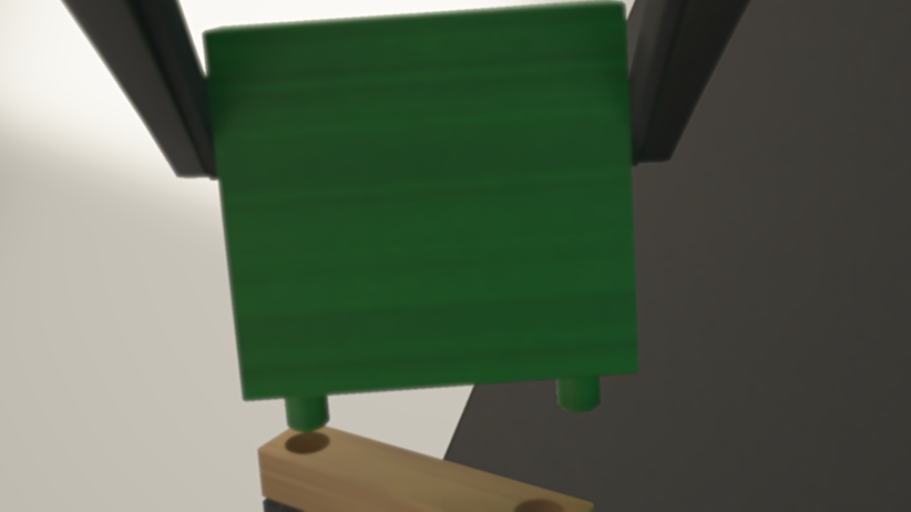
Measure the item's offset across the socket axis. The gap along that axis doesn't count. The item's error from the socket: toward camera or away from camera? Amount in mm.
Away from camera, 7.1 mm.
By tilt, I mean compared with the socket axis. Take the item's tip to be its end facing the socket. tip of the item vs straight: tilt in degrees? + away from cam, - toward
-4.5°
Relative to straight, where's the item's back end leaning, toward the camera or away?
It's leaning away from the camera.
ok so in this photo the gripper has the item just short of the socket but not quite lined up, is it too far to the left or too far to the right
too far to the right
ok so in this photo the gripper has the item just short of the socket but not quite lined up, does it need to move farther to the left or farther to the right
farther to the left
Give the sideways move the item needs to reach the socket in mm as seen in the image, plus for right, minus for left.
-4.7 mm
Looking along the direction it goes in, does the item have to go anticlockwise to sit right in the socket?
No
